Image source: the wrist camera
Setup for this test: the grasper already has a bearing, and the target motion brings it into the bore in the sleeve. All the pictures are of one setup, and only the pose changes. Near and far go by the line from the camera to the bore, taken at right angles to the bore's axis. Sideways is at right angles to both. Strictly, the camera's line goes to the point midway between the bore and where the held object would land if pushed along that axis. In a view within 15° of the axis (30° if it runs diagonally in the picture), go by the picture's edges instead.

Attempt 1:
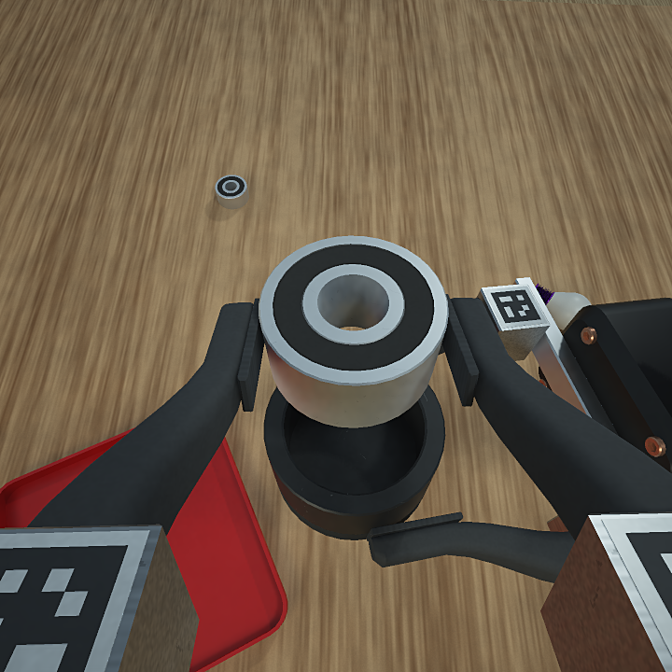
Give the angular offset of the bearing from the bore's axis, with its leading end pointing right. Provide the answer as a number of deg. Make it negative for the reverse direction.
0
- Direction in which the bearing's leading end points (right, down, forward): [0.01, 0.57, 0.82]

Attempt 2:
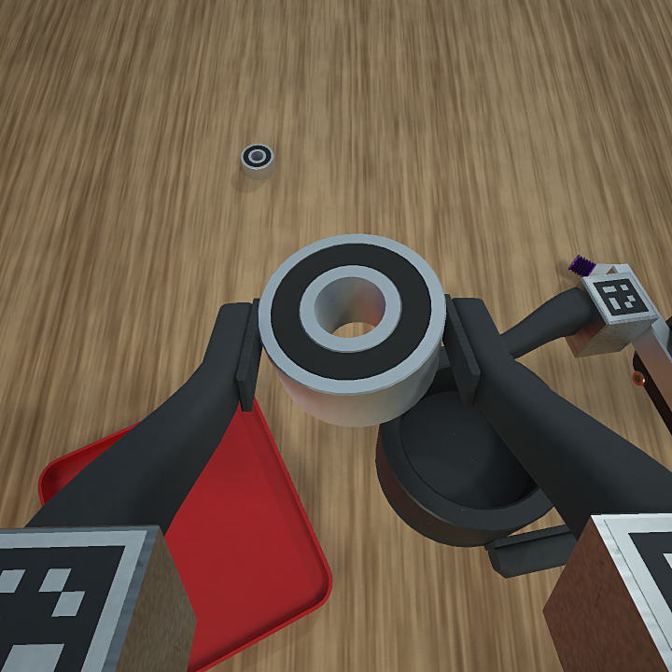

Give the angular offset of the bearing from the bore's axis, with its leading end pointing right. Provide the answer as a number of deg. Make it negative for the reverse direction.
4
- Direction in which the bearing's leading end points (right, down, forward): [0.11, 0.48, 0.87]

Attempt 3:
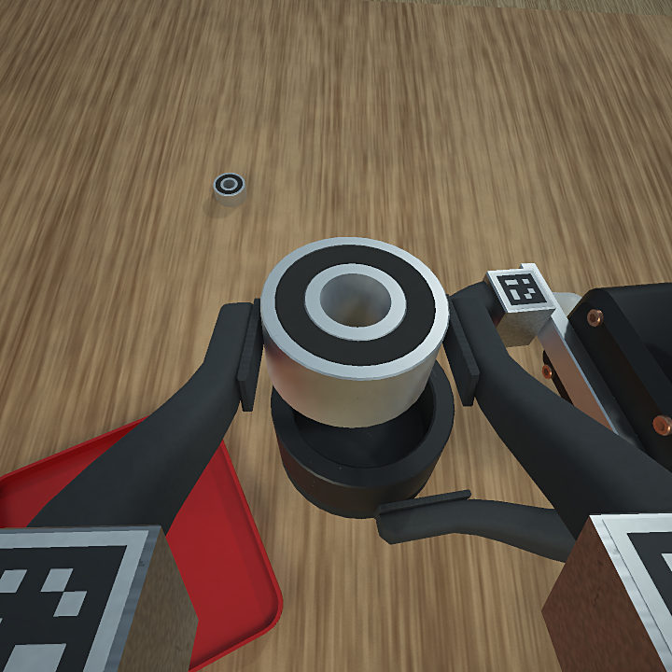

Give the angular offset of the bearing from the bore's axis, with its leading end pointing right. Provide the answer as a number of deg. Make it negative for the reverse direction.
-3
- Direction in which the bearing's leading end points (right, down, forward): [-0.06, 0.61, 0.79]

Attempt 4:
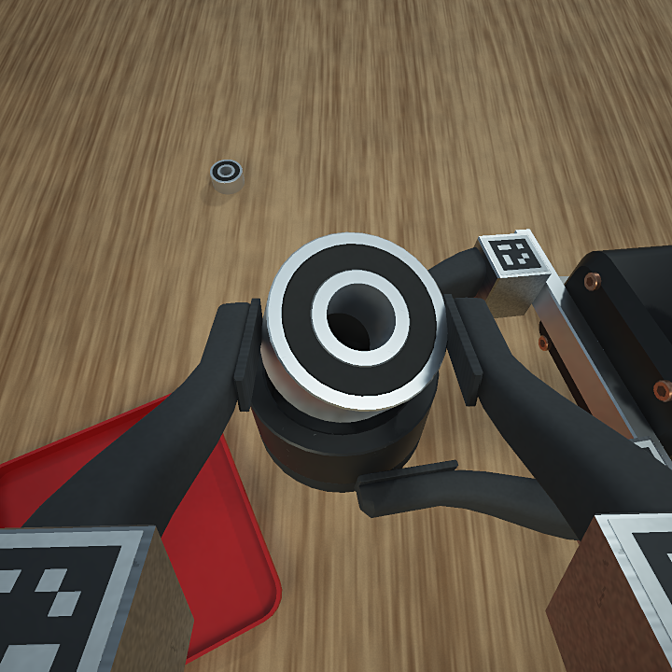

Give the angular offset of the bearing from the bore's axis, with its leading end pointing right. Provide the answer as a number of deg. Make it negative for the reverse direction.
-13
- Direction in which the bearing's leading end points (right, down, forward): [-0.22, 0.28, 0.93]

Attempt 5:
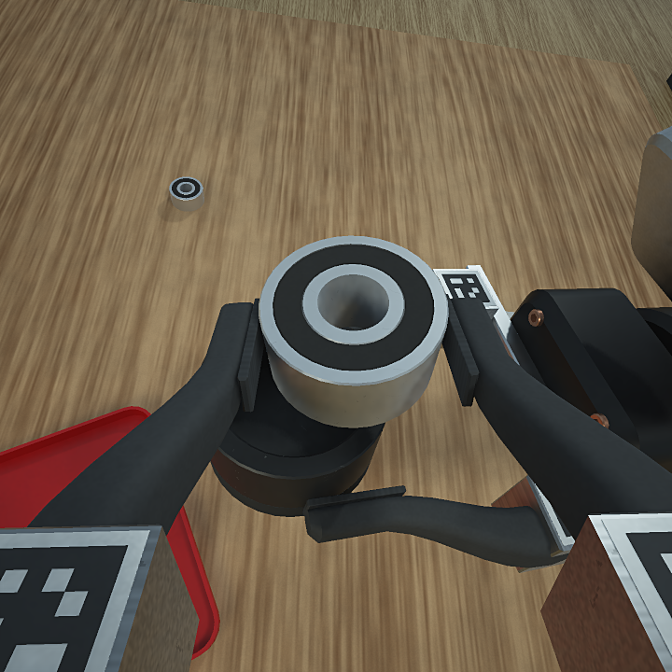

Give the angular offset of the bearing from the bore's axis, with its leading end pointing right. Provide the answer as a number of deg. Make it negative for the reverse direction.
6
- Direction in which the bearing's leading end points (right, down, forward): [0.01, 0.57, 0.82]

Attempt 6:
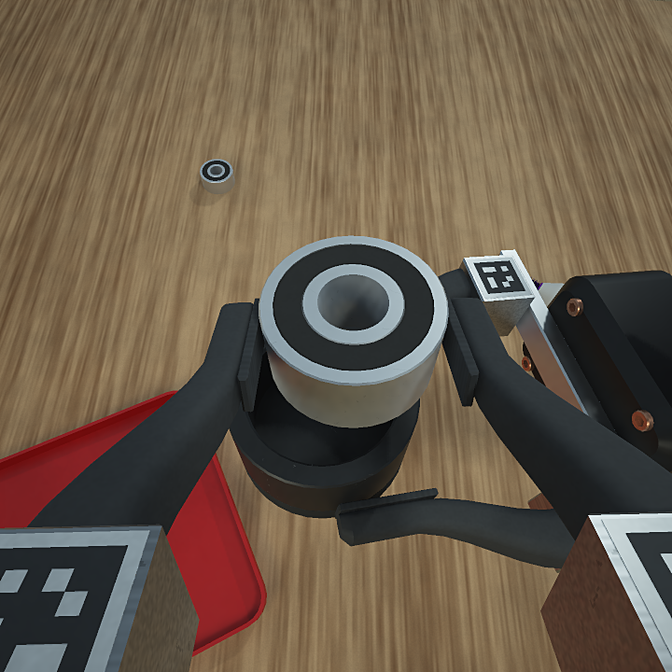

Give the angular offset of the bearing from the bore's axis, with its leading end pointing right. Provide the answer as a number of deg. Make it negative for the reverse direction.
1
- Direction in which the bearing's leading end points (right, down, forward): [0.01, 0.57, 0.82]

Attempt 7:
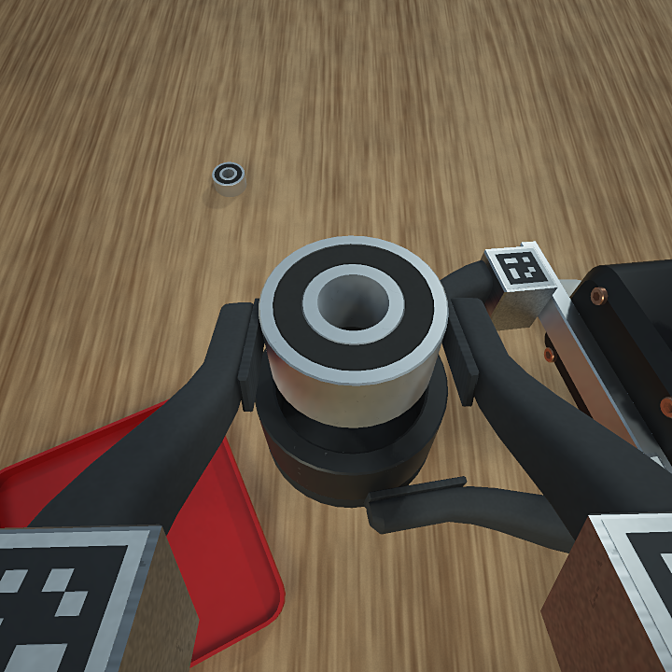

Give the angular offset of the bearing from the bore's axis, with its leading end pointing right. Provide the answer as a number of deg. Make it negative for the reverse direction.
0
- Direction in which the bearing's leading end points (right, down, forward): [0.01, 0.57, 0.82]
